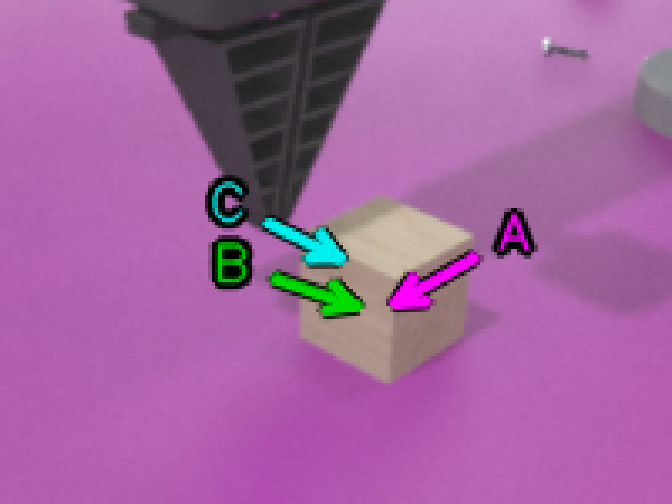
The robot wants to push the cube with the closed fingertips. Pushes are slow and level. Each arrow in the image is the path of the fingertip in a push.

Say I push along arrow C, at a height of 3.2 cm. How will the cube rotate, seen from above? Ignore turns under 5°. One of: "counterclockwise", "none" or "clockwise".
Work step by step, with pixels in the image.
The push goes from [268, 223] to [339, 258].
In the image, it goes mostly right.
The center of mass is at [385, 286]. Projected to the push's height, it's at [387, 248].
The push's line passes below the center of mass.
Pushing right, below the center of mass, turns it counterclockwise.
Answer: counterclockwise
